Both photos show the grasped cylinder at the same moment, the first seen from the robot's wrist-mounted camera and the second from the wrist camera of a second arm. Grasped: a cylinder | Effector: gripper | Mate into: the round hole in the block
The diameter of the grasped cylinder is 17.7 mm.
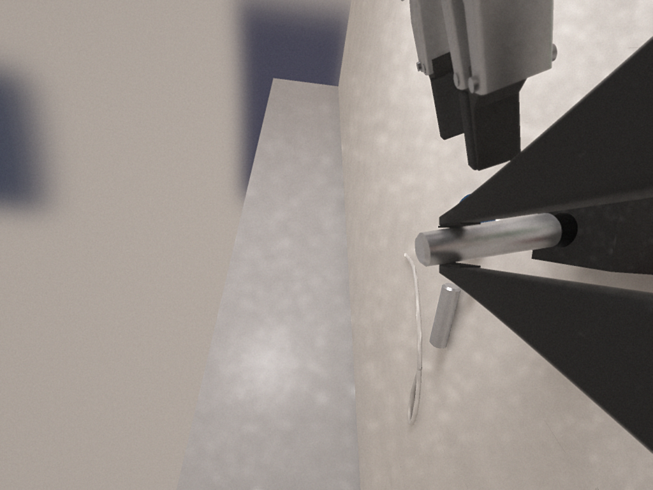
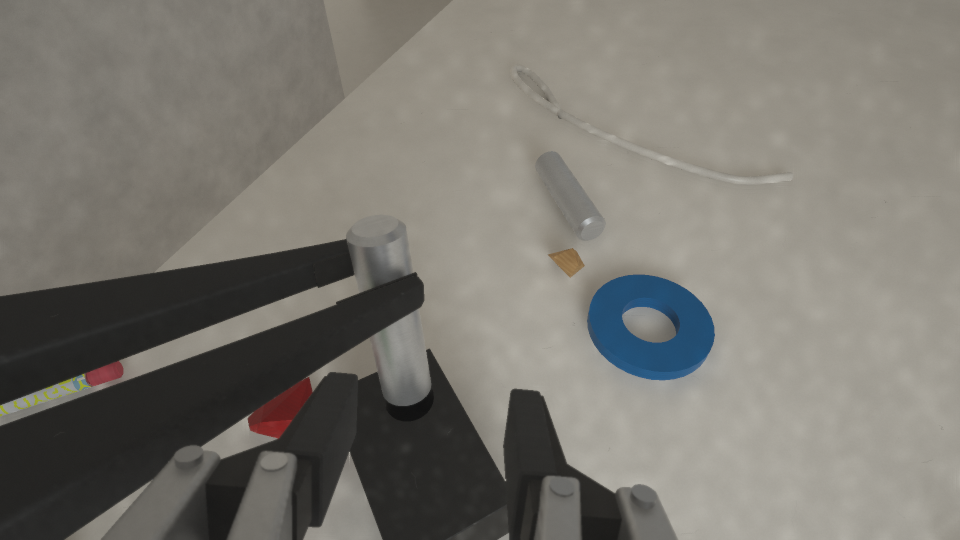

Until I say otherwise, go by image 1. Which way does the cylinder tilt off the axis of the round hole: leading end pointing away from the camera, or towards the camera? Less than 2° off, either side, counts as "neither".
towards

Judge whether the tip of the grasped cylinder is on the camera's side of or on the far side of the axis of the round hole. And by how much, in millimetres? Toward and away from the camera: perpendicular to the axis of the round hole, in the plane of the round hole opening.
0.0 mm

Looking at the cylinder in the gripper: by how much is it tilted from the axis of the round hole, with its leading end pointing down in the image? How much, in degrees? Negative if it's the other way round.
-13.5

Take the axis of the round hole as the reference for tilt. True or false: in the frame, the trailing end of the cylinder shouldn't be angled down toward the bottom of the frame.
True

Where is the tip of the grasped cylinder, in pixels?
(550, 229)

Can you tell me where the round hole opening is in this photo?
(560, 230)

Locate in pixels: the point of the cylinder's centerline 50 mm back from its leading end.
(455, 244)

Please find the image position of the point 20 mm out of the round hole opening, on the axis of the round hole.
(524, 227)

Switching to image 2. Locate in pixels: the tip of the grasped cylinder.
(407, 391)

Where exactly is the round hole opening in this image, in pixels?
(409, 398)

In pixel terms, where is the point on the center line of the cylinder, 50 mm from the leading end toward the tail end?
(385, 277)

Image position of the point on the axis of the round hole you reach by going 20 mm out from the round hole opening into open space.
(402, 369)

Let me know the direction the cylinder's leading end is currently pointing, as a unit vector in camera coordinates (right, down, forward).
[0.07, 0.84, 0.54]

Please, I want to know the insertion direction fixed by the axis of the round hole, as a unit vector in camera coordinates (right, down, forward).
[0.01, 0.69, 0.72]

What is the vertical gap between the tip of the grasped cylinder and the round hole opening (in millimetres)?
5.5 mm

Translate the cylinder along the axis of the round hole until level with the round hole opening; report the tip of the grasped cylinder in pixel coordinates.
(409, 398)

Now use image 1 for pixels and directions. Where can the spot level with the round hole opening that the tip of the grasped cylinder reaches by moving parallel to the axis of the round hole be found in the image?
(560, 230)
